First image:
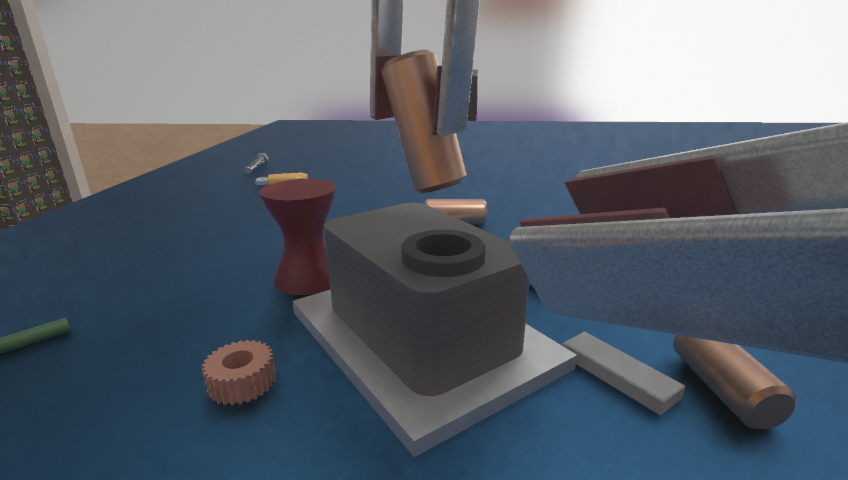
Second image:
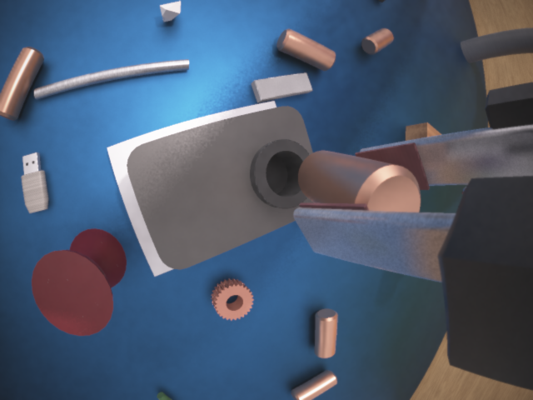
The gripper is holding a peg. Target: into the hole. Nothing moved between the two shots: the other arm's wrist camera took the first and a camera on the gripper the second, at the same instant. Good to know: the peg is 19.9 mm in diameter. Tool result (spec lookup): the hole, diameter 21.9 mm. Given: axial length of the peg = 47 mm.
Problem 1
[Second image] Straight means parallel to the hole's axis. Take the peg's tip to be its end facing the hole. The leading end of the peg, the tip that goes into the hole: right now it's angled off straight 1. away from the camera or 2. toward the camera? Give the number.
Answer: 1
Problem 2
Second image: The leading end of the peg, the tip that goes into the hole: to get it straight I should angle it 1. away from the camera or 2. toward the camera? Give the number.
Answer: 2
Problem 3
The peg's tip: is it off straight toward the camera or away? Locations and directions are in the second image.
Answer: Away, by 15.9°.
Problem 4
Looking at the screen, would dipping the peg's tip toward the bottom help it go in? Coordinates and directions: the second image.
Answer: Yes
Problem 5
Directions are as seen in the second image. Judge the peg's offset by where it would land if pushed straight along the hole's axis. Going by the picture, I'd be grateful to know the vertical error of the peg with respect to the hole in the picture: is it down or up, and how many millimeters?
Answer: Down, 1.6 mm
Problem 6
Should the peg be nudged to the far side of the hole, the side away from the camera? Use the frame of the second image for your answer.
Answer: No
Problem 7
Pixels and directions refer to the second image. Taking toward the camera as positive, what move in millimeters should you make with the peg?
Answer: 1.7 mm
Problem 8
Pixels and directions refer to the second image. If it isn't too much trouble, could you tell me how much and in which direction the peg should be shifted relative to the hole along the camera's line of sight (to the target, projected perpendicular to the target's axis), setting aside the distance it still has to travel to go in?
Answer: 1.7 mm toward the camera
